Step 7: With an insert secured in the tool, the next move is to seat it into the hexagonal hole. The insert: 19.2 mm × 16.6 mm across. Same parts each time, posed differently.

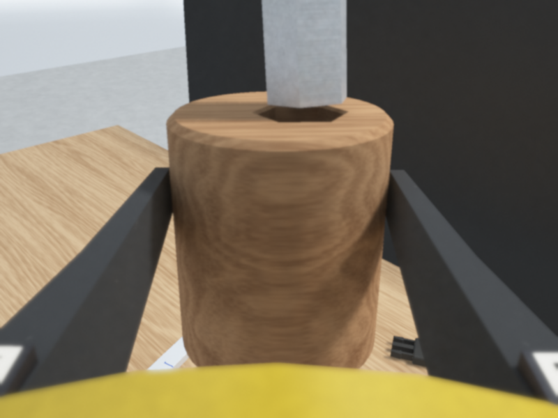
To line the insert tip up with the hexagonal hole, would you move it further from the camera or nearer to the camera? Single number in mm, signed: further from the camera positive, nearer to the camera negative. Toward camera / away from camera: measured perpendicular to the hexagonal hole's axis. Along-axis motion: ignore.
-1.3
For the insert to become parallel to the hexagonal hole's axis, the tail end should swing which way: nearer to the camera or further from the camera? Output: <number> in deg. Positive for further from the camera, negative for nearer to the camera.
-3
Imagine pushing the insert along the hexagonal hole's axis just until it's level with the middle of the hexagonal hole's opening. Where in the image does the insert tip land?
[307, 110]

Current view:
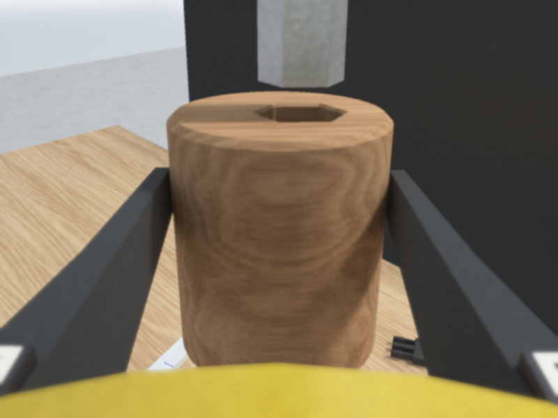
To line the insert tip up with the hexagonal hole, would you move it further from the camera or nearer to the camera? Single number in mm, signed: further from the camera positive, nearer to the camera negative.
0.0
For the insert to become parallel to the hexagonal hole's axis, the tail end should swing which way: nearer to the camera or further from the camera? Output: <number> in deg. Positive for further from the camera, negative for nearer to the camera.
0
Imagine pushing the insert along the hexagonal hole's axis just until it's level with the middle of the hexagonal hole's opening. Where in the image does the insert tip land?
[300, 112]

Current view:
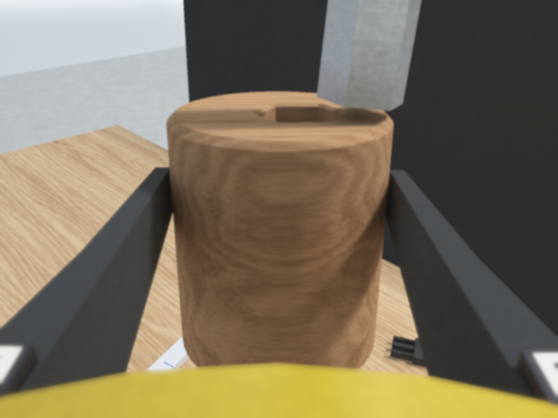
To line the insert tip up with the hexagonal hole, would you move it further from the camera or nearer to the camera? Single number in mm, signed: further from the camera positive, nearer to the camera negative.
2.4
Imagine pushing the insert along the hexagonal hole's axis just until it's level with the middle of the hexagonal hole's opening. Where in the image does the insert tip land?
[358, 116]

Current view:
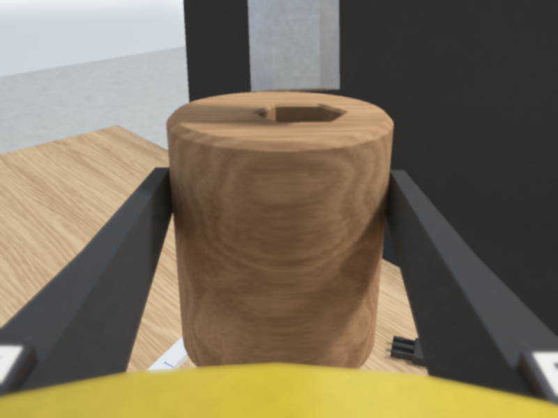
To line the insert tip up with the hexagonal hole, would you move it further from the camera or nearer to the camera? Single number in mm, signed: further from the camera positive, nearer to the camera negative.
4.1
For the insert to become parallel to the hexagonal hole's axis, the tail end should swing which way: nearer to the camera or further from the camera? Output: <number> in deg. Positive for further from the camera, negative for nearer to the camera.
-12
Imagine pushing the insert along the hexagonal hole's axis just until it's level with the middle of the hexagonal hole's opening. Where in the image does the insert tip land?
[294, 116]

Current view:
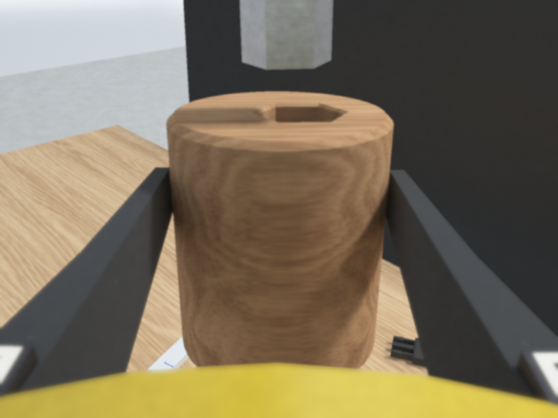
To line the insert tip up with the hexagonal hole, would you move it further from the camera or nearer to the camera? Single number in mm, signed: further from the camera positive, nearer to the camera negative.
2.9
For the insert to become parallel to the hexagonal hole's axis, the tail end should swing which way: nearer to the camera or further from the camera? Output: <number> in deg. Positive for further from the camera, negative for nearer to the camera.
3
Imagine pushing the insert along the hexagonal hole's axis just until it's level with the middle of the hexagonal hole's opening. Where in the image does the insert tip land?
[286, 114]

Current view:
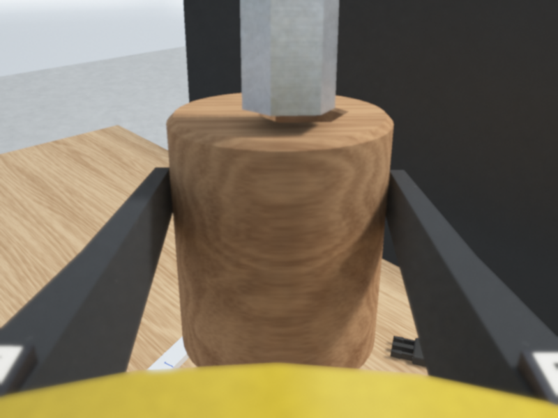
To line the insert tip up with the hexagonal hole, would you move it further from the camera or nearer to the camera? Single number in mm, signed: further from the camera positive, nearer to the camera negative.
12.7
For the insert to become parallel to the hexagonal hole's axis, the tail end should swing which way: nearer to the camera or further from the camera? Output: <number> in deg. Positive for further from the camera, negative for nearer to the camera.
-4
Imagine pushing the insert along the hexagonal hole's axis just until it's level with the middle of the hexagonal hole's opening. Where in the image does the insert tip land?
[288, 125]

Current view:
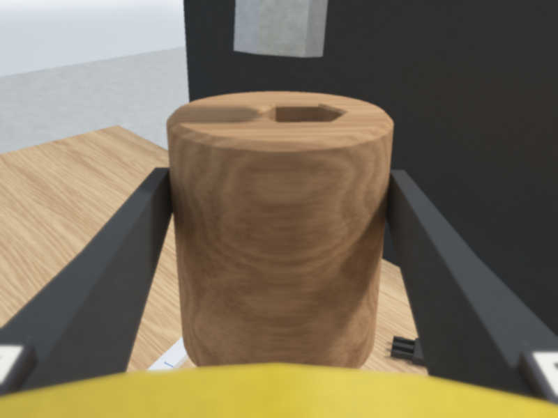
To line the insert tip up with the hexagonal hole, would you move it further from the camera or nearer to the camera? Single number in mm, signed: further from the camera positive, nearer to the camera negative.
1.9
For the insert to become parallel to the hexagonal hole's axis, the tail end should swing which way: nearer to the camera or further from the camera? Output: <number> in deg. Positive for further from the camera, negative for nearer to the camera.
-5
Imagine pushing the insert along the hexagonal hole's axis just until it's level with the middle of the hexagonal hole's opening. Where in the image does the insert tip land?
[278, 113]

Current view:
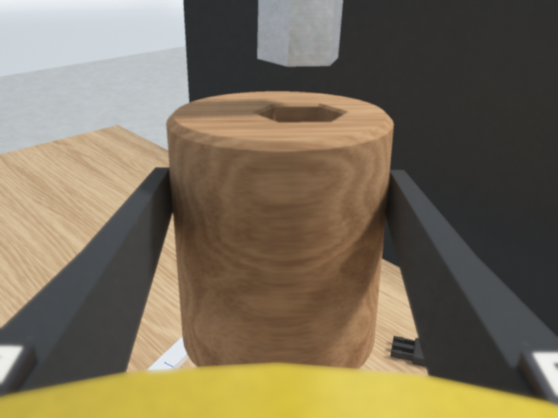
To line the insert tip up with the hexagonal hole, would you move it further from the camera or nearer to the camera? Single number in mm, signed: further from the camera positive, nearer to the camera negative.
-5.4
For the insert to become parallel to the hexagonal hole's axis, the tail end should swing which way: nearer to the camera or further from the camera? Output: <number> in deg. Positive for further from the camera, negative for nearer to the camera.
4
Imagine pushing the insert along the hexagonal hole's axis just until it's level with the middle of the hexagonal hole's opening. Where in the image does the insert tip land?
[297, 106]
